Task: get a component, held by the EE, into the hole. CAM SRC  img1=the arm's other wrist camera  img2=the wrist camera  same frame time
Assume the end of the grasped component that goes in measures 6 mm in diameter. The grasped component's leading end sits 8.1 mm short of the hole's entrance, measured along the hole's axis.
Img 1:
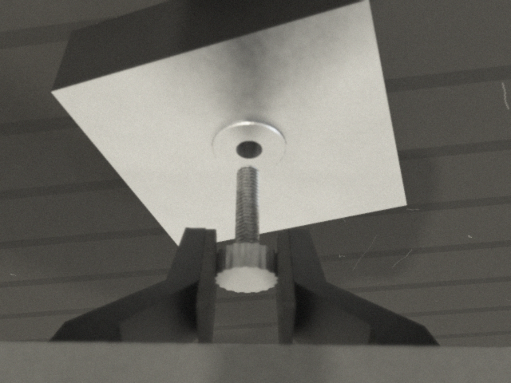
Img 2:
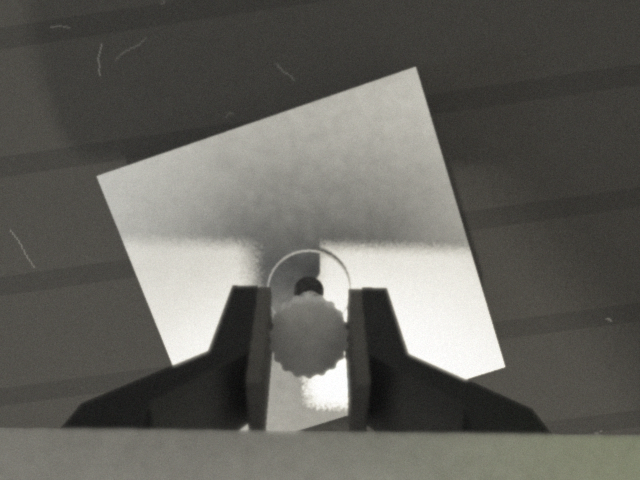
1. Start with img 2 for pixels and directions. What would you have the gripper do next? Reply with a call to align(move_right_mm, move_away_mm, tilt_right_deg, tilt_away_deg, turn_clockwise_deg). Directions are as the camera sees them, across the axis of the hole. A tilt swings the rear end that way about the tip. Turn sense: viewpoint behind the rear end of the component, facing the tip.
align(-0.3, -0.6, -1, 5, 0)
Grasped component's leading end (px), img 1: (248, 171)
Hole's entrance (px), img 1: (249, 149)
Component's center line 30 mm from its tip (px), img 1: (246, 279)
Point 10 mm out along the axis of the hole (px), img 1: (249, 178)
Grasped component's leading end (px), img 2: (309, 303)
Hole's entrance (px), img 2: (308, 291)
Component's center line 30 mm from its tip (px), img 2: (308, 339)
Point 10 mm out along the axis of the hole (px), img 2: (308, 303)
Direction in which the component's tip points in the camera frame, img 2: [-0.01, -0.12, 0.99]
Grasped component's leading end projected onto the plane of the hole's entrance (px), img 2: (310, 293)
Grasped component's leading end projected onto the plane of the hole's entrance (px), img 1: (248, 148)
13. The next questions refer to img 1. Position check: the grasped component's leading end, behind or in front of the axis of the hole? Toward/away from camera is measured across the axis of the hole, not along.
In front
